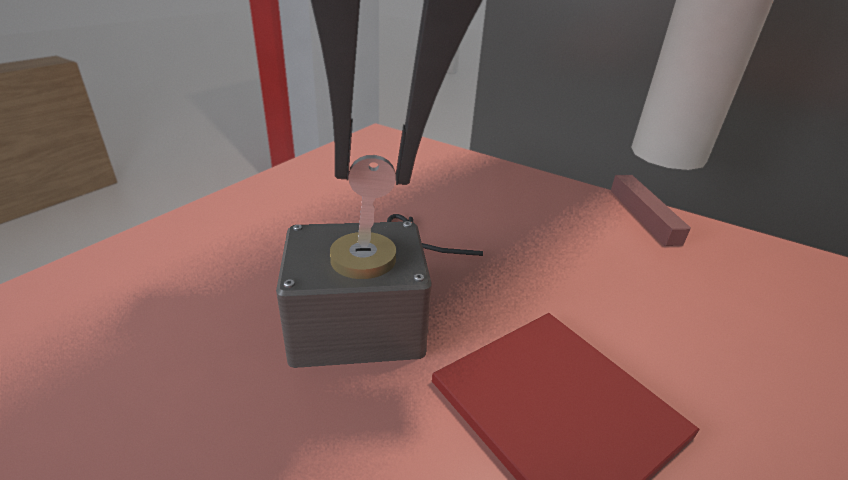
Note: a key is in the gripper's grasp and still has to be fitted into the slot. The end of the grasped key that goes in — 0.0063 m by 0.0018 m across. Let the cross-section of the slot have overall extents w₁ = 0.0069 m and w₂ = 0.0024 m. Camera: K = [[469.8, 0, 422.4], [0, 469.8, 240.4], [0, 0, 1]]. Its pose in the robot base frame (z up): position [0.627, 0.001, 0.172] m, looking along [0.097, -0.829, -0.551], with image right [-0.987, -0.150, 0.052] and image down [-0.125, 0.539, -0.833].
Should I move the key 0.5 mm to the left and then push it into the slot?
Not yet. Swing the key's tail end 5.9° to the left and 6.5° further from the camera, pivoting on its tip. Then make that move, and push it straight in.

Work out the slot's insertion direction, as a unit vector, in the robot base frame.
[0.00, 0.00, -1.00]

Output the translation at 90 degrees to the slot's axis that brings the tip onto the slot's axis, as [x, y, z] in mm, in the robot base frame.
[0.6, -0.2, 0.0]

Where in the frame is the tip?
[364, 246]

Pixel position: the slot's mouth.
[363, 249]

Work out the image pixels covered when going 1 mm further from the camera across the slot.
1.3

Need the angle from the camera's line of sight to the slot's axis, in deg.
55.4°

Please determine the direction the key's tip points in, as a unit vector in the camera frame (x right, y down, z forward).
[-0.17, 0.76, 0.62]

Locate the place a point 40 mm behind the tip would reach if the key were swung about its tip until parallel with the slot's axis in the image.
[362, 164]

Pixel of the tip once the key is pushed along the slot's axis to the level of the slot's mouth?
[364, 250]

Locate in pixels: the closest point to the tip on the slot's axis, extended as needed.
[363, 245]

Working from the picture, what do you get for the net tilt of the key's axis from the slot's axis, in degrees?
8.7°
